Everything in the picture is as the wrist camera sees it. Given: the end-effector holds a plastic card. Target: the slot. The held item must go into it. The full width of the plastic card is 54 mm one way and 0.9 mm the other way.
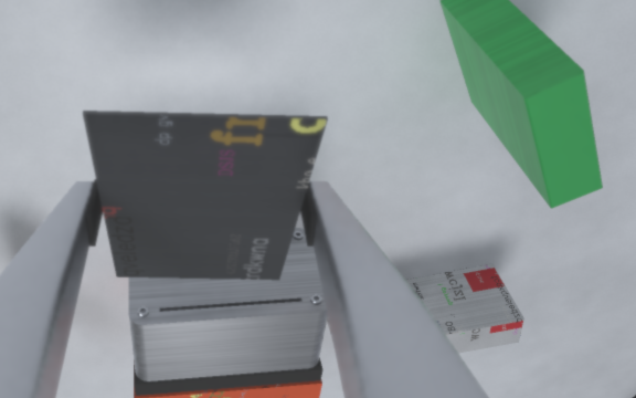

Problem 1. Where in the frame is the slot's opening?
[231, 304]

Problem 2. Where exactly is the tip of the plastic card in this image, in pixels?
[198, 277]

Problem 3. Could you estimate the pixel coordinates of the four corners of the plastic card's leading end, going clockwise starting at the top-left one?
[120, 275], [275, 277], [275, 280], [120, 277]

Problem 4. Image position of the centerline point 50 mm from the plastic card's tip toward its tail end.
[201, 199]

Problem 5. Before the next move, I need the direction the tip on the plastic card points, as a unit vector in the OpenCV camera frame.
[-0.03, 0.56, 0.83]

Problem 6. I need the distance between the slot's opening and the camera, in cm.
25.0 cm

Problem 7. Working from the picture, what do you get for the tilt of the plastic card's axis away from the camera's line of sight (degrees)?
24.3 degrees

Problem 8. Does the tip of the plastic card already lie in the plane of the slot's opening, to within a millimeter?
No

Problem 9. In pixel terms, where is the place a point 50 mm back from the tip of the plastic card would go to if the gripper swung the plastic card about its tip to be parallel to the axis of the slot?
[197, 159]

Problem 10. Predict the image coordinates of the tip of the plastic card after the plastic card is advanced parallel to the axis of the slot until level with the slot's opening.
[198, 337]

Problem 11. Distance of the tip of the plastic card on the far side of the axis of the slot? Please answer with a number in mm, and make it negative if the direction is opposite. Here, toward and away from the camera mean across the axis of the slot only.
-15.5

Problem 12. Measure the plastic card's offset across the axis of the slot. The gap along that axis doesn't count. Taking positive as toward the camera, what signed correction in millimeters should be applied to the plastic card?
-15.5 mm

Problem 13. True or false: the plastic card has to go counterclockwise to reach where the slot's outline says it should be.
True.

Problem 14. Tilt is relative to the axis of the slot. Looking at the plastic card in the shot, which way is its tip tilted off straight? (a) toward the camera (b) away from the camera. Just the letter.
b

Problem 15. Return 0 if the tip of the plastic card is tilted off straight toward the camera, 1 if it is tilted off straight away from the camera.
1

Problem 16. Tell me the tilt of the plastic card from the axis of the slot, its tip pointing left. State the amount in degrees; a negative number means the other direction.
1.9
